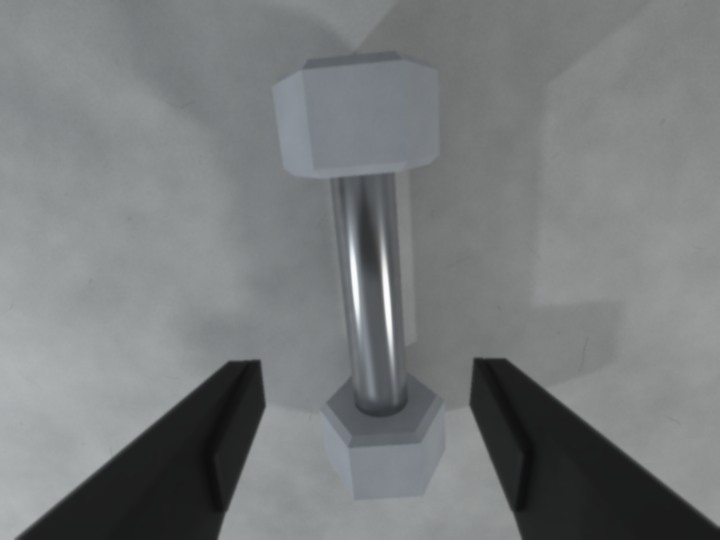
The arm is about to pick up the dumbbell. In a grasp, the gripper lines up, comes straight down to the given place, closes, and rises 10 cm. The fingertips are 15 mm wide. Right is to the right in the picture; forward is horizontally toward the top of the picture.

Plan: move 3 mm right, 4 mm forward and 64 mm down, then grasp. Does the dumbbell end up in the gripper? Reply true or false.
true
